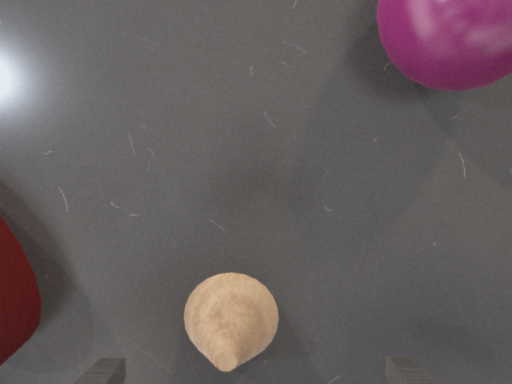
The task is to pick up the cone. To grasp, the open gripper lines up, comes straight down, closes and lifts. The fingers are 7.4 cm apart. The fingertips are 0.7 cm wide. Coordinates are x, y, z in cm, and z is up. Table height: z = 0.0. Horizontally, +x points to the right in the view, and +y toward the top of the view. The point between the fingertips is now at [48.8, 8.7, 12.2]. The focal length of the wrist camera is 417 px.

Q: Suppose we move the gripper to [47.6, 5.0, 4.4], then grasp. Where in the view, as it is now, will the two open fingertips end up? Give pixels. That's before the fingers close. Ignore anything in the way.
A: [154, 347] and [308, 346]

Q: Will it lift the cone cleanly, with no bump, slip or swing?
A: No
